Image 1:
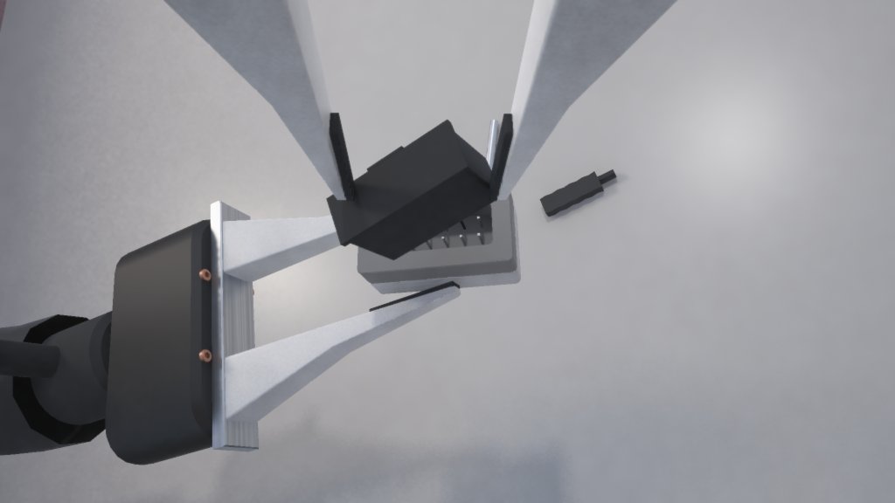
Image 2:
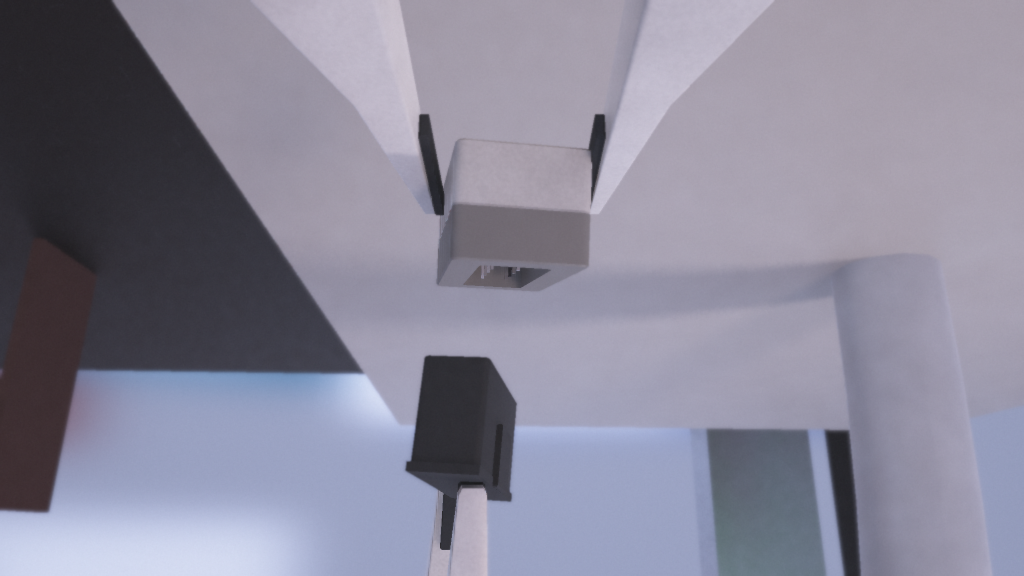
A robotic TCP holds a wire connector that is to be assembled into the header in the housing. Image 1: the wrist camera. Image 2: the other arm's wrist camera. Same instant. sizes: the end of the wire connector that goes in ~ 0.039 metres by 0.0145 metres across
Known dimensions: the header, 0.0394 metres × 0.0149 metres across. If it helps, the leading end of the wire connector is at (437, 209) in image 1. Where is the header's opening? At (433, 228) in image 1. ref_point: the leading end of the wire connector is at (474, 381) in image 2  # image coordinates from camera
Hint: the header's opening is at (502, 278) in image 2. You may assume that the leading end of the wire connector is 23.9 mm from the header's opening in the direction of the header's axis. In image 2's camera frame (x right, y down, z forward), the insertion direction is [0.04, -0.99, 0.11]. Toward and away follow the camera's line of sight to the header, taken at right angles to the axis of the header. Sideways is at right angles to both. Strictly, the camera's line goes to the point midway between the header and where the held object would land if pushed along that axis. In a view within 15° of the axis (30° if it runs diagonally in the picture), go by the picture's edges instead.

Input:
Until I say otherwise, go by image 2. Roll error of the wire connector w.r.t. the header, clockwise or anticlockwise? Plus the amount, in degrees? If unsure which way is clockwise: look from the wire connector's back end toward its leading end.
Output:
Anticlockwise, 19 deg
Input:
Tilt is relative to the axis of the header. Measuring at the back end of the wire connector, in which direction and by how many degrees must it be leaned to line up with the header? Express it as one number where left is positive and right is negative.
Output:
-3°
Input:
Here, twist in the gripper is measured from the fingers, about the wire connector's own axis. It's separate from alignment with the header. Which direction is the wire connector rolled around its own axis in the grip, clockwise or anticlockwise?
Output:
Anticlockwise
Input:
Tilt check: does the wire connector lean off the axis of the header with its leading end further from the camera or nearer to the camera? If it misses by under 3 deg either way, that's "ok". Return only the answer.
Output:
Further
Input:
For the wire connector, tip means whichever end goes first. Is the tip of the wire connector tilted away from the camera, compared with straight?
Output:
Yes
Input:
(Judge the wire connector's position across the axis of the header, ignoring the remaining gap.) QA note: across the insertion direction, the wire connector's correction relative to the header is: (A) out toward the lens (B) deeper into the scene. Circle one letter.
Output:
A
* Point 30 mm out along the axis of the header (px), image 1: (409, 188)
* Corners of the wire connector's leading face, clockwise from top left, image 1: (378, 221), (484, 155), (503, 196), (392, 262)
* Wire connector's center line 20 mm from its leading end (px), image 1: (401, 188)
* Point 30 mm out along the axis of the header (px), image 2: (497, 410)
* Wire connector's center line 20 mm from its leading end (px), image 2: (465, 468)
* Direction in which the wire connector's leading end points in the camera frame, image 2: [0.08, -0.92, 0.39]
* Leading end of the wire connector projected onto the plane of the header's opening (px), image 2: (479, 280)
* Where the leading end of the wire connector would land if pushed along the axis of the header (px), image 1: (453, 239)
